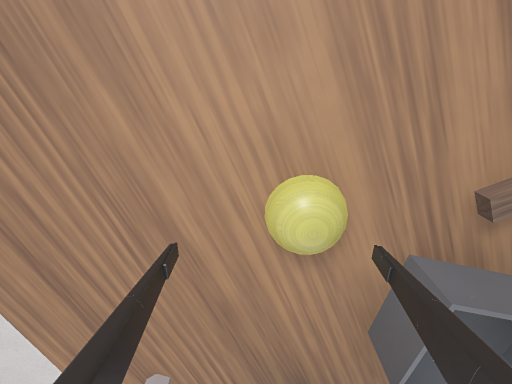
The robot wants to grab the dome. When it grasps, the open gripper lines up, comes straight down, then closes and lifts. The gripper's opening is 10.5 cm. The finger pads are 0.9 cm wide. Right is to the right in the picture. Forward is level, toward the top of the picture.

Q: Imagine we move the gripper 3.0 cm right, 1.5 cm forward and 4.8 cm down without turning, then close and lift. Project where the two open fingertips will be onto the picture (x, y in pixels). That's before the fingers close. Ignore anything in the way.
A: (238, 190) and (391, 192)

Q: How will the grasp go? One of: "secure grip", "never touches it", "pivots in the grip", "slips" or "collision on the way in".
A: slips

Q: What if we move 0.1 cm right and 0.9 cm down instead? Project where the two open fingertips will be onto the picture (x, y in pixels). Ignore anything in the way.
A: (183, 240) and (367, 242)

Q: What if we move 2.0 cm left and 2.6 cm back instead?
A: (149, 286) and (330, 288)

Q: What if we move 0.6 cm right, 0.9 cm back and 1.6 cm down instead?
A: (197, 246) and (370, 248)

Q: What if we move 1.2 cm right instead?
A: (199, 249) and (394, 251)

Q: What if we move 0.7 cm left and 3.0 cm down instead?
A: (179, 222) and (342, 224)

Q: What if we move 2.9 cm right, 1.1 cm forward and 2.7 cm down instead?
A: (235, 208) and (406, 210)

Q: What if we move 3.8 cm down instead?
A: (194, 216) and (350, 217)
